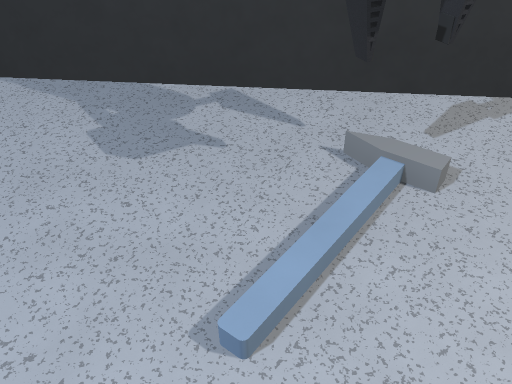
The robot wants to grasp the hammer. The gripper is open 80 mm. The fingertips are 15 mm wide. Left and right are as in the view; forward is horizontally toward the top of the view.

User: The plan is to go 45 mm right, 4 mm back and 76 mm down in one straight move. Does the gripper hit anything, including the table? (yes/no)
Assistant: no
